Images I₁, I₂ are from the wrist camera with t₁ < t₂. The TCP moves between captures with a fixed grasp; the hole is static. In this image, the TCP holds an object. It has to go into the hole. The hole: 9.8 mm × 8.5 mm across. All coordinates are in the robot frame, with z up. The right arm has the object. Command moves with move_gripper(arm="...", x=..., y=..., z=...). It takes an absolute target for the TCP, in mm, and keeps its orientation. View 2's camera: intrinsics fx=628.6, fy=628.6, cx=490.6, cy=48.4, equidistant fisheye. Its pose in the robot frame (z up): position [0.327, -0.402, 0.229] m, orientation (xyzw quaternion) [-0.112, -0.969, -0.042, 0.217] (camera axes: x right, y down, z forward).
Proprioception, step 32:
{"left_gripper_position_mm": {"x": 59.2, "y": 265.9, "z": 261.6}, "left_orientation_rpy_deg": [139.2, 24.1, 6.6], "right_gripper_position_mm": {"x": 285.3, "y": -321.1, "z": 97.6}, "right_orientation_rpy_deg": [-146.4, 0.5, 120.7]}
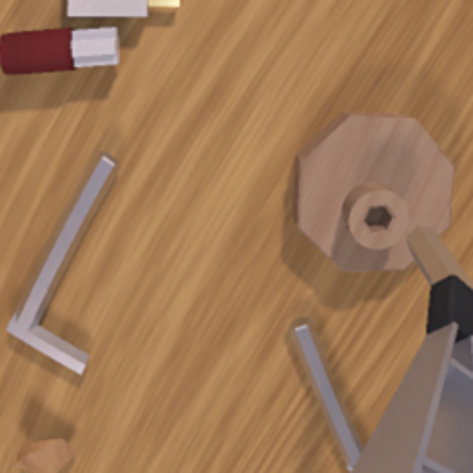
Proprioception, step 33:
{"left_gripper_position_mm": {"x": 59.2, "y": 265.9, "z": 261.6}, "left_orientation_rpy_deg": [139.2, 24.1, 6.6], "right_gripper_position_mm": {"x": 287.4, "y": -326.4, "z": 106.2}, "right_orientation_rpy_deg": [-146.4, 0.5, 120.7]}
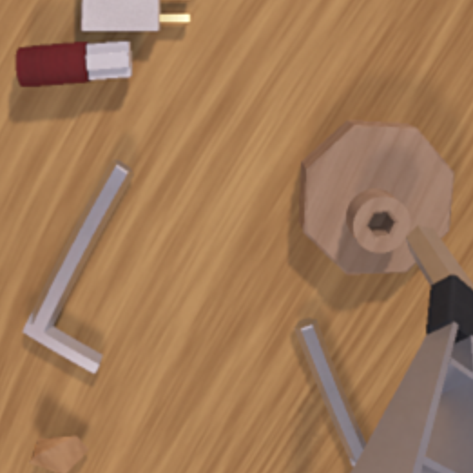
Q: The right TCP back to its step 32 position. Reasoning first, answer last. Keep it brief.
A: Now at {"x": 287.4, "y": -326.4, "z": 106.2}
Move by {"x": -2.1, "y": 5.3, "z": -8.6}
x: 287.4 - 2.1 = 285.3
y: -326.4 + 5.3 = -321.1
z: 106.2 - 8.6 = 97.6
So: move_gripper(arm="right", x=285.3, y=-321.1, z=97.6)

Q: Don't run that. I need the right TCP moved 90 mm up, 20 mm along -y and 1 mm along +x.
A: move_gripper(arm="right", x=288.4, y=-346.4, z=196.2)
